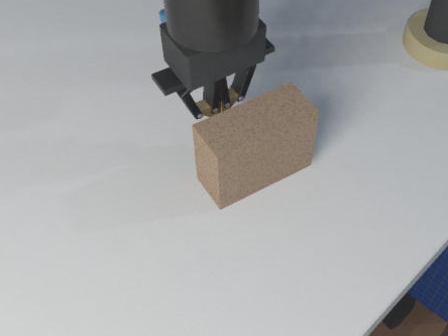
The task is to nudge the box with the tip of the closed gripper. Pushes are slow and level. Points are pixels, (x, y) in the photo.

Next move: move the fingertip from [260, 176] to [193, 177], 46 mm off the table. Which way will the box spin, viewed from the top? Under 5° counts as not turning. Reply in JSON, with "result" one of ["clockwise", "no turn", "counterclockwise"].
{"result": "clockwise"}
